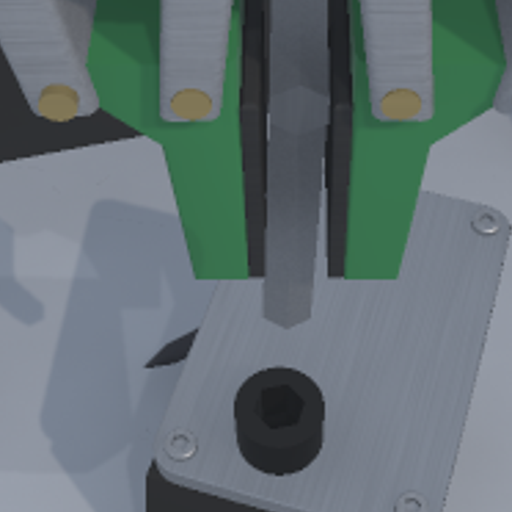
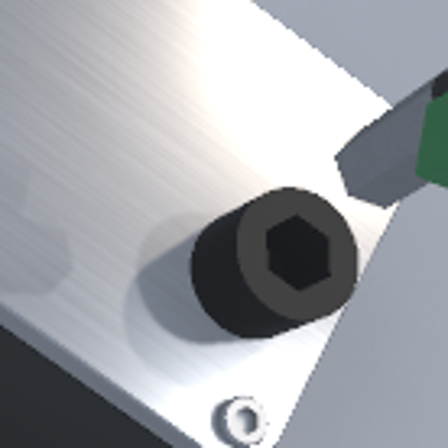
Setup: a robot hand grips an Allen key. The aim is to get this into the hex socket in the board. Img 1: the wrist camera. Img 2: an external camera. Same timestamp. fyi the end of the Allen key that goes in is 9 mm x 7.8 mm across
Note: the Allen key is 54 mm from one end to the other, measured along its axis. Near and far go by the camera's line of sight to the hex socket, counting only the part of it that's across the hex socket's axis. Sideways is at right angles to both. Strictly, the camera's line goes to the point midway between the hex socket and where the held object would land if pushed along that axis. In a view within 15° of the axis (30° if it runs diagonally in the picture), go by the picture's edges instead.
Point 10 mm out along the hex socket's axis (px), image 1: (278, 379)
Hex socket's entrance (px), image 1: (279, 406)
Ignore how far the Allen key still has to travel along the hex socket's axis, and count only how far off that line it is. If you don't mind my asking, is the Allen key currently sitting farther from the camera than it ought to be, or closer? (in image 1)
farther
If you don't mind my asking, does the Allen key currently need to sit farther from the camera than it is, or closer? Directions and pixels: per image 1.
closer
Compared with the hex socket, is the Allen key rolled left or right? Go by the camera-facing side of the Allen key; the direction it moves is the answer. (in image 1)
Right
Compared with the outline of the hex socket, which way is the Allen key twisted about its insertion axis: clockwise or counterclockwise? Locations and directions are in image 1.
It's twisted counterclockwise.
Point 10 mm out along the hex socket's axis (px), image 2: (343, 232)
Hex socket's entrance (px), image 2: (298, 253)
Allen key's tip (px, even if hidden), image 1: (286, 308)
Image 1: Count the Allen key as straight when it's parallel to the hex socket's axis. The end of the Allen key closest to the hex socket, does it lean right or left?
It leans left.
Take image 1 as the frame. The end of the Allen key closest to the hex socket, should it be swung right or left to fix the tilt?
It should be swung right.
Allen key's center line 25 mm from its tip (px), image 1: (292, 208)
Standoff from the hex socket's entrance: 23.6 mm
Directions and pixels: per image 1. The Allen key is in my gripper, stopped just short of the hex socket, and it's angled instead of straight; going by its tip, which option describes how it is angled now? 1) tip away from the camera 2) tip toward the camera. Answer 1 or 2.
2
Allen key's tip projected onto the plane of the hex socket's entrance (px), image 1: (287, 379)
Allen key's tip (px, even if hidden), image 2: (369, 171)
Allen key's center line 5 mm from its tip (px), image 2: (393, 155)
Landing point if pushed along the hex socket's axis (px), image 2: (259, 226)
